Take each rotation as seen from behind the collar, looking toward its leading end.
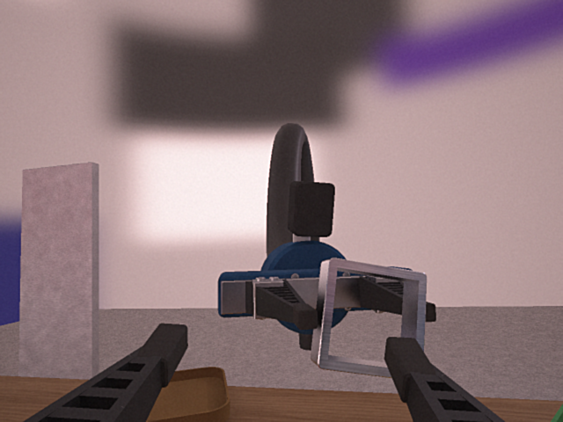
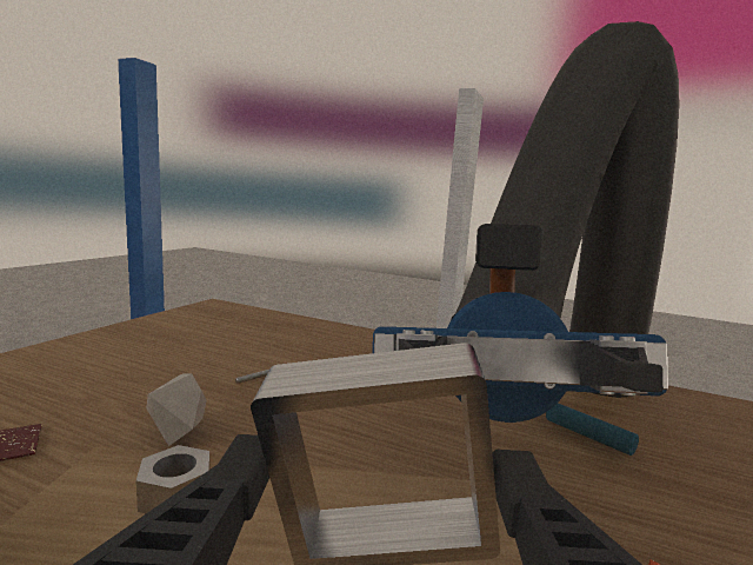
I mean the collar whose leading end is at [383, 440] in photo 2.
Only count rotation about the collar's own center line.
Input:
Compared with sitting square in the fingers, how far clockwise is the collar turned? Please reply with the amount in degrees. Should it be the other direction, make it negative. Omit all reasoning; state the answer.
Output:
-11
